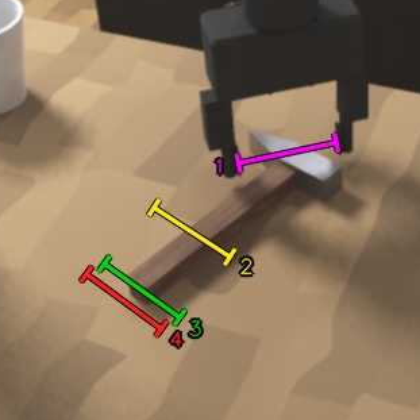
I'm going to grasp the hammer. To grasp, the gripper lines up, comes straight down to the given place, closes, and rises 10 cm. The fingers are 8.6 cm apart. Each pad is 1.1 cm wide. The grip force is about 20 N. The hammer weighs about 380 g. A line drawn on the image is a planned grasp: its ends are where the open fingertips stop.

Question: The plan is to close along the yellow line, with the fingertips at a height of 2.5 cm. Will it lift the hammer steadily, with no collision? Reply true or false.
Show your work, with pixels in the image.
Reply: Open fingertips: (153, 207) and (230, 256)
Way in: clear.
Between the pads: nothing. They close 0.7 cm short of it.
Answer: false
